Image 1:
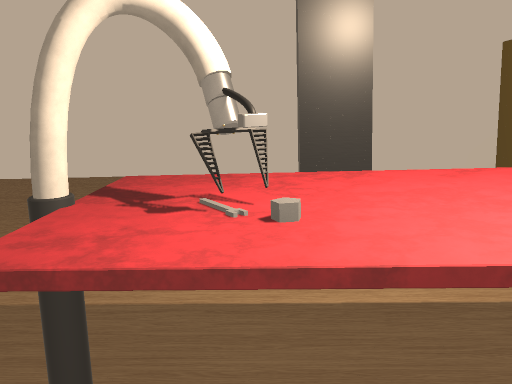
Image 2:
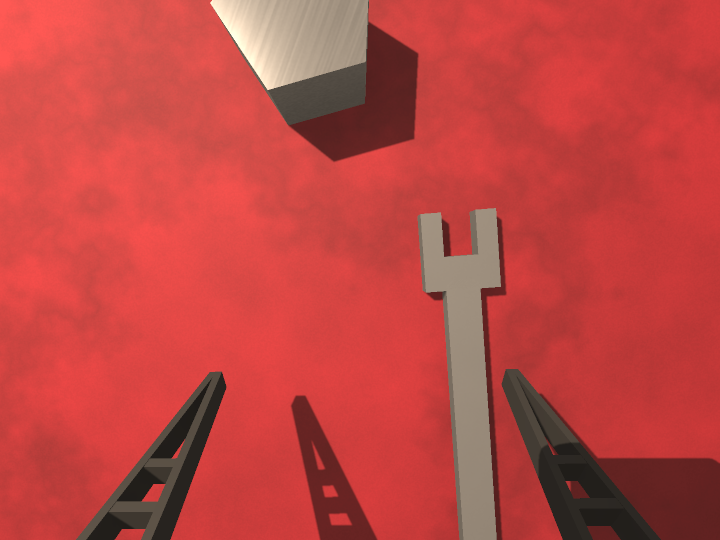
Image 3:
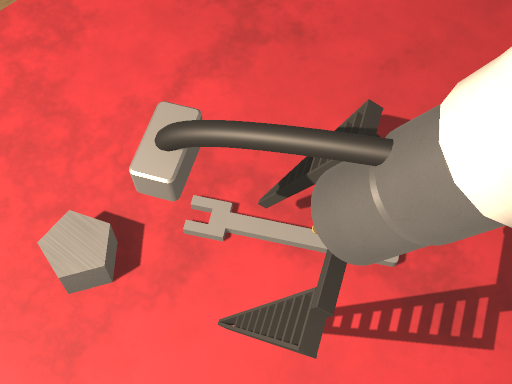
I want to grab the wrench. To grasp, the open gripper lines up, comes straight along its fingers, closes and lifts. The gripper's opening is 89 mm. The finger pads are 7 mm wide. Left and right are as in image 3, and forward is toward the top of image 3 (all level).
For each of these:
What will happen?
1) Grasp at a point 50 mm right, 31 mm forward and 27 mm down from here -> It's held firmly, and lifts cleanly.
